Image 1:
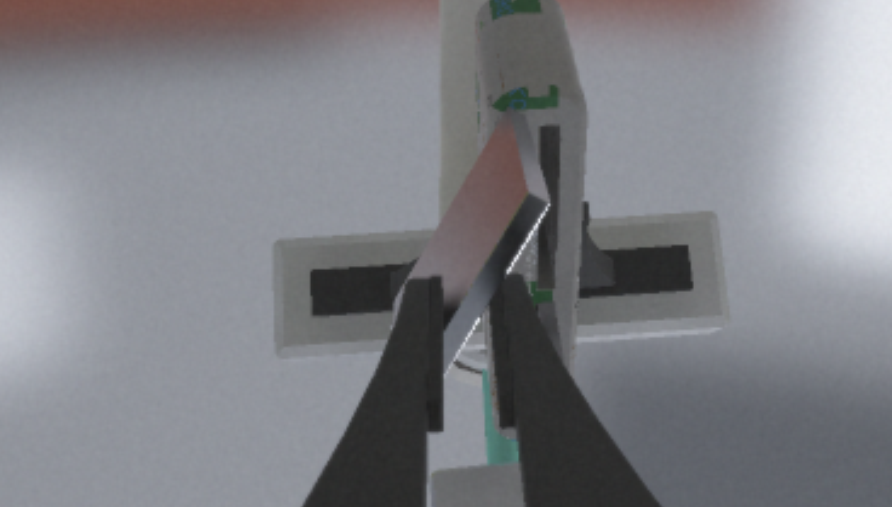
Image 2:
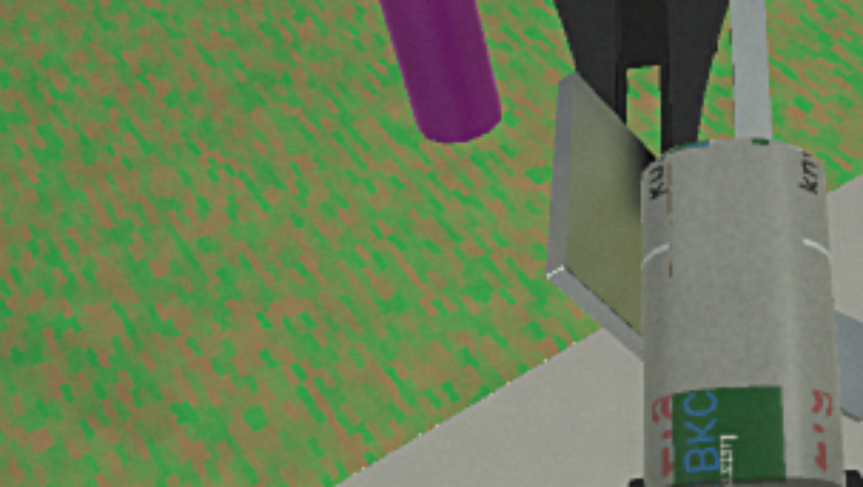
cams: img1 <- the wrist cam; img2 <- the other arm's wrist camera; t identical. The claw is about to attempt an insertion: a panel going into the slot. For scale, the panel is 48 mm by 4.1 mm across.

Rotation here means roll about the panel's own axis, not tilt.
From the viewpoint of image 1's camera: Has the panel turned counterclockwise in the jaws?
no
